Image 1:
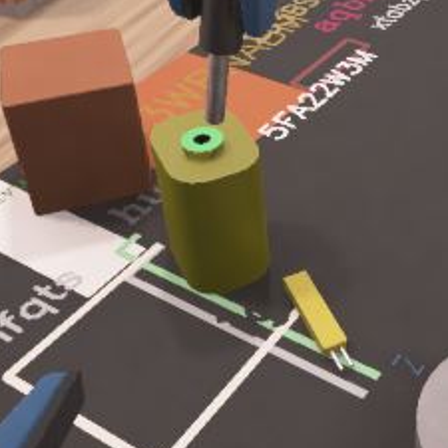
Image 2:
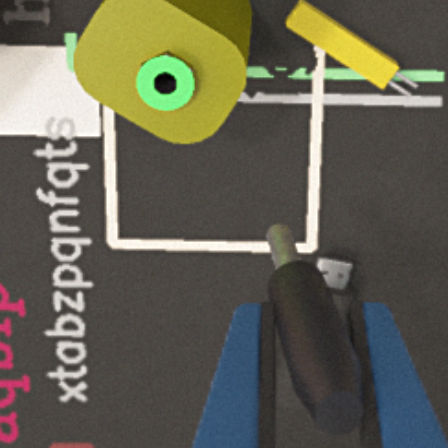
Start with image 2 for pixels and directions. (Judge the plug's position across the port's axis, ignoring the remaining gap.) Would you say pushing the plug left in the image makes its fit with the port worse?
No
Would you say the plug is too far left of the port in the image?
No
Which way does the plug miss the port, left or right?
right
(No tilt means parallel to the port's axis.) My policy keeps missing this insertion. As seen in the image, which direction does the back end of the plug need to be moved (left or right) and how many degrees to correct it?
Left, 7 degrees
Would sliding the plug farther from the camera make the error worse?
Yes
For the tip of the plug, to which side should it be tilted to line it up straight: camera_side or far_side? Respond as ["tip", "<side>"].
["tip", "camera_side"]
